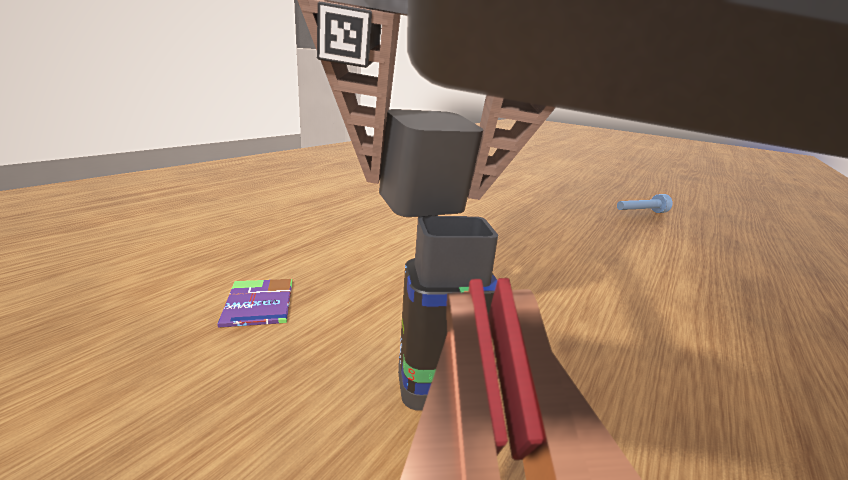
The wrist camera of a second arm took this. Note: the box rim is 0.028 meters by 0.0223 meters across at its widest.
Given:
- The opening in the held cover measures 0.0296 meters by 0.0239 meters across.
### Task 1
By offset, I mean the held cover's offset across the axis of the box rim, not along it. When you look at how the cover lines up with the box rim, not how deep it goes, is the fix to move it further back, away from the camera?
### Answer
No
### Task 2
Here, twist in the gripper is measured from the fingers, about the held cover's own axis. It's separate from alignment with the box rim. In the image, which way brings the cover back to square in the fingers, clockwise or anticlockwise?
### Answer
clockwise
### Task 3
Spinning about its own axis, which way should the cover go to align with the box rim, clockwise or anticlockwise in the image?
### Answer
It should go clockwise.
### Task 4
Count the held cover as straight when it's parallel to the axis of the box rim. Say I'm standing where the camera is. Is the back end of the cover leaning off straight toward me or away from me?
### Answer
Toward
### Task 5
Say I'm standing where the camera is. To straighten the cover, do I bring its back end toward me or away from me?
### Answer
Away
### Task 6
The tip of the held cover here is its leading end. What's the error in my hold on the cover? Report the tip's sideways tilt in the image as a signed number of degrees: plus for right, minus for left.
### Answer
-5°
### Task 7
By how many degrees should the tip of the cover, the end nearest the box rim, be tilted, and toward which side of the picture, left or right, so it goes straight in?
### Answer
5° to the right
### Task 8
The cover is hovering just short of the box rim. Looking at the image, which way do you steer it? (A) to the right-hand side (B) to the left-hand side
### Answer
A
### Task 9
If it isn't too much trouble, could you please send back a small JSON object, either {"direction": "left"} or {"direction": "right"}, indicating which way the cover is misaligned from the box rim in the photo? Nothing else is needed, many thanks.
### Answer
{"direction": "left"}
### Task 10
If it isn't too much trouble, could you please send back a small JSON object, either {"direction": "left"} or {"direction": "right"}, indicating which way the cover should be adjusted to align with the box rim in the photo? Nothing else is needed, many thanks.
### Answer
{"direction": "right"}
